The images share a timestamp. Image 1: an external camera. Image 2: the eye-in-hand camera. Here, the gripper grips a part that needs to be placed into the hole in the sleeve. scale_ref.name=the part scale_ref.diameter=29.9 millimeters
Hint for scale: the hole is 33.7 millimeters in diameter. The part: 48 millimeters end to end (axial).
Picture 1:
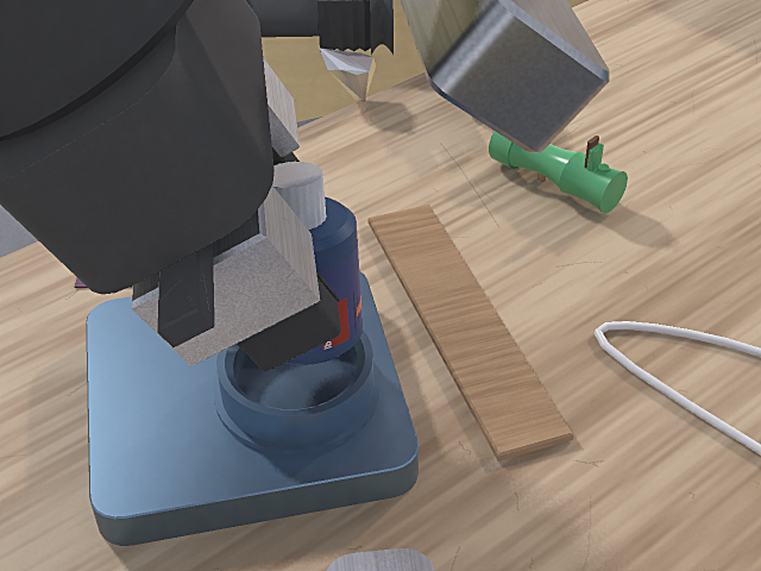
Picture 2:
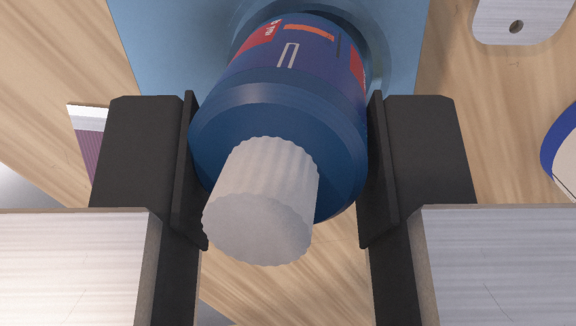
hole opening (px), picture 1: [295, 357]
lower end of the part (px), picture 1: [307, 336]
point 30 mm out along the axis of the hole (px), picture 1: [287, 273]
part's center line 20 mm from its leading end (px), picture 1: [301, 272]
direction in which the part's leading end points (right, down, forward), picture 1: [0.04, 0.85, 0.52]
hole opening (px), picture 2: [308, 81]
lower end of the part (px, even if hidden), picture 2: [300, 75]
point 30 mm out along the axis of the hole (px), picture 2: [319, 152]
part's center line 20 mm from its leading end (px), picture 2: [287, 120]
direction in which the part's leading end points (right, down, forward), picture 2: [0.15, -0.63, 0.76]
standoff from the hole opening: 4.9 mm
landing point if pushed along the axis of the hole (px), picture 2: [299, 67]
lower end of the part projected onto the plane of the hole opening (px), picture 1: [308, 349]
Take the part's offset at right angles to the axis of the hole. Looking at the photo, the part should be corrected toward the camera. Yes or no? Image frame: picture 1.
Yes
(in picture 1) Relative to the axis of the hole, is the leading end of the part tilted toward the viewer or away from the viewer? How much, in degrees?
toward, 10 deg
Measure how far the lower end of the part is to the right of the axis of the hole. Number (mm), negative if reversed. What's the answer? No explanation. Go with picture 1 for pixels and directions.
3.8
